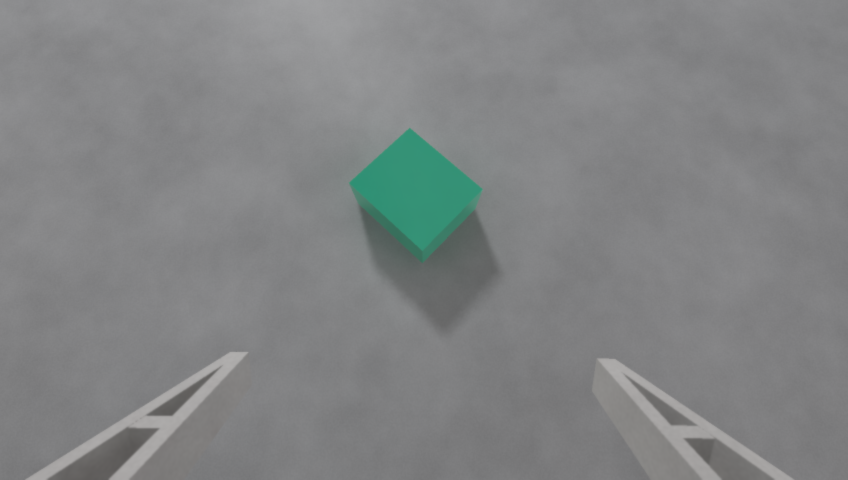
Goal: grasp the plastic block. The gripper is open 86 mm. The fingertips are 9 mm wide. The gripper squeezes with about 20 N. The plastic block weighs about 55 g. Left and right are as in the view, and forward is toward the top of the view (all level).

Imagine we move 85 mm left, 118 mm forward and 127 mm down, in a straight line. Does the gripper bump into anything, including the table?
Yes.

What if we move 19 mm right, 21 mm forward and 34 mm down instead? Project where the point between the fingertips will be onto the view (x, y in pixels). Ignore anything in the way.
(475, 301)

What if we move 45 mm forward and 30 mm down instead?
(422, 236)

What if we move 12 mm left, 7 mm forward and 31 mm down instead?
(386, 342)

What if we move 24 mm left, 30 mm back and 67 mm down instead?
(363, 437)

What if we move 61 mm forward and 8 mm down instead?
(422, 168)

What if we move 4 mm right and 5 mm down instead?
(435, 370)

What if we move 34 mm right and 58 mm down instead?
(505, 361)

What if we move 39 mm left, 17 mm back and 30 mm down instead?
(300, 420)
